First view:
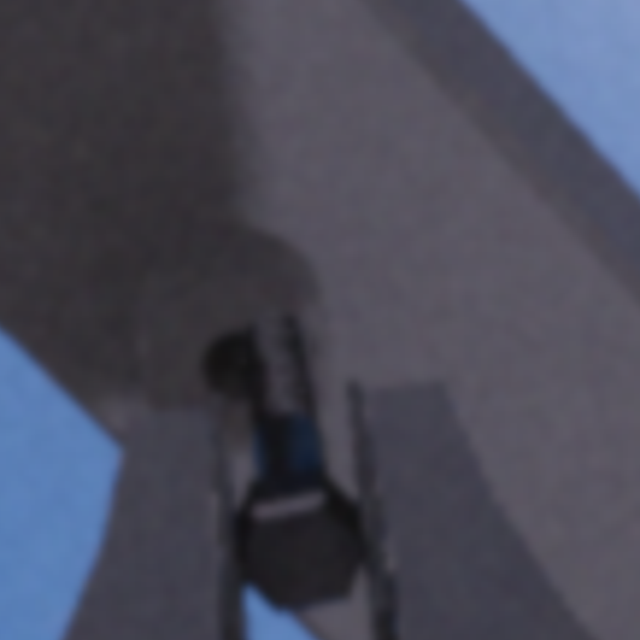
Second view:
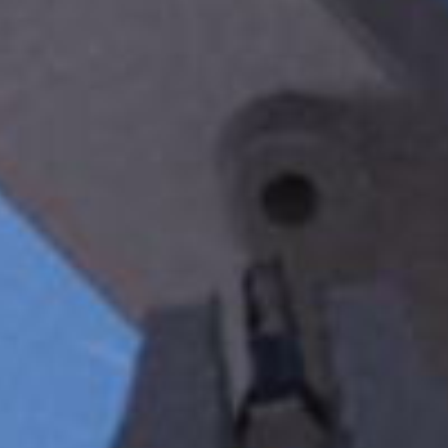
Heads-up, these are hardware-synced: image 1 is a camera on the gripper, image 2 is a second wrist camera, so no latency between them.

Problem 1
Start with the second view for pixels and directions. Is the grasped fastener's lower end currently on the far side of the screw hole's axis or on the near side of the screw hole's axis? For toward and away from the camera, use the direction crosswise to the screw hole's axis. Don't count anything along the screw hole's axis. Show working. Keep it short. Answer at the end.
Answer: The second view: leading end at (266, 276), screw hole at (290, 200)
The first view: leading end at (277, 339), screw hole at (239, 367)
Let g be the gap along the axis, d the offset away from the second view's camera, and s the offset to the right in the second view
s ≈ -1.9 mm
In the second view it looks 5.7 mm out along the axis: 0.43 g + 0.9 d + 0.01 s = 5.7
In the first view it looks -1.1 mm out along the axis: 0.43 g - 0.9 d - 0.12 s = -1.1
Solving: g = 5.1 mm, d = 3.9 mm
Answer: Far side

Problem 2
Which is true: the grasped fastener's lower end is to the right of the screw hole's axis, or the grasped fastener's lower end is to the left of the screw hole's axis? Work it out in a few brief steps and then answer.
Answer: Leading end at (266, 276), screw hole at (290, 200)
Gap along the axis ≈ 5.0 mm
Pushed straight in, it lands at (266, 246)
Its miss has a component of 25.0 px left
Scale that way ≈ 13.01 px/mm
Offset = 25.0 / 13.01 = 1.9 mm
Answer: Left

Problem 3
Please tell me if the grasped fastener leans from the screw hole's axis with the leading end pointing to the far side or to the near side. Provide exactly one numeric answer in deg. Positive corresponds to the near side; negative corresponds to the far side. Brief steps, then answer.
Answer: Leading end at (266, 276)
20 mm back along its center line: (281, 408)
If it were straight, that would be at (268, 414)
The difference has a component of 5.3 px to the near side
At about 12.9 px/mm, that's 5.3 / 12.9 = 0.4 mm
Its tail end leans asin(0.4 / 20) = 1° that way, so its leading end points to the far side
Answer: -1
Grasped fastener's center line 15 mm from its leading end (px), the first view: (290, 463)
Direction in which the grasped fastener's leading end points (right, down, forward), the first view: [-0.02, -0.37, 0.93]
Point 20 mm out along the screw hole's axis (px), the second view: (294, 326)
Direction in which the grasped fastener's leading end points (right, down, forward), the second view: [-0.02, -0.37, 0.93]
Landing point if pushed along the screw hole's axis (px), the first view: (270, 304)
